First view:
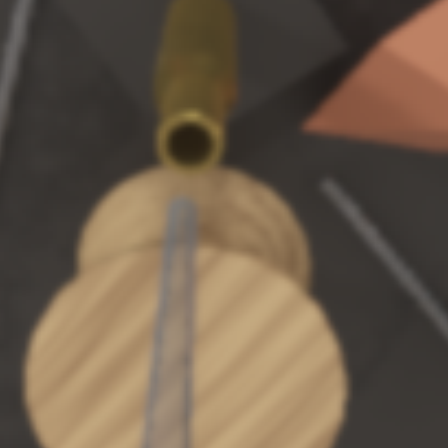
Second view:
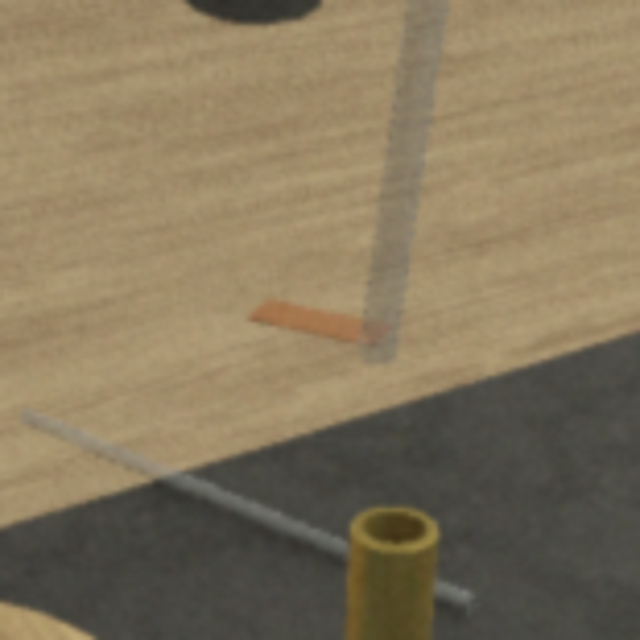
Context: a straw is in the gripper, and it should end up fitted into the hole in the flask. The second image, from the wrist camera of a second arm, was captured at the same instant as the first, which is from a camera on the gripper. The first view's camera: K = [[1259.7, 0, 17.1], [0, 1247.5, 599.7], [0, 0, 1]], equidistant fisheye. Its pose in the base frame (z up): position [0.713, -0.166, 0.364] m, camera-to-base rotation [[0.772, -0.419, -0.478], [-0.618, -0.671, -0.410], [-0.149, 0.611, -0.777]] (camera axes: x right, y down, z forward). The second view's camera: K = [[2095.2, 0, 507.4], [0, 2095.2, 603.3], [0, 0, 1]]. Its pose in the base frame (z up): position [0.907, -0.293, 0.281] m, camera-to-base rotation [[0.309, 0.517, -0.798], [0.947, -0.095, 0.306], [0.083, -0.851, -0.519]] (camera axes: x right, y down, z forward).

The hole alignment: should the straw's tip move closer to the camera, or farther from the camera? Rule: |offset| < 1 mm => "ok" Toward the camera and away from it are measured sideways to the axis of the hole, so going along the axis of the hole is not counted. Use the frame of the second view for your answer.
Closer
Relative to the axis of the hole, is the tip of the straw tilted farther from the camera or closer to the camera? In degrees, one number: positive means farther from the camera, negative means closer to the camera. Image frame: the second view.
3
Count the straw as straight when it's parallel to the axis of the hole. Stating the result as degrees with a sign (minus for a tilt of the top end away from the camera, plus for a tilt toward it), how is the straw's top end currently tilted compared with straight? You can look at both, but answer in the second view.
+3°
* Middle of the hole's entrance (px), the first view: (190, 145)
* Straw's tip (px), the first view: (182, 210)
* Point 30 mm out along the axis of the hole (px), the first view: (185, 198)
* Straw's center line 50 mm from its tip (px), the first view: (176, 306)
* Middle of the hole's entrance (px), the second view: (394, 527)
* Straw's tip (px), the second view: (376, 356)
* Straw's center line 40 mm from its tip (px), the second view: (418, 64)
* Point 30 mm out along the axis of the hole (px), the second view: (407, 325)
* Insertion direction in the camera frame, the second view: [-0.08, 0.85, 0.52]
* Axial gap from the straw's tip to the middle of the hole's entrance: 24.4 mm
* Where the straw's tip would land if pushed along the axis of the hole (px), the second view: (367, 518)
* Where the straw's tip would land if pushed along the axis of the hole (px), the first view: (186, 166)
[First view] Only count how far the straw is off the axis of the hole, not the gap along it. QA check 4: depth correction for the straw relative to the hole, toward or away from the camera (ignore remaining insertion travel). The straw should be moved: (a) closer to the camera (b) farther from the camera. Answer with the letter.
a
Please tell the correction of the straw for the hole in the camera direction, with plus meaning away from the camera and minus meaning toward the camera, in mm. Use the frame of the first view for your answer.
-4.2 mm
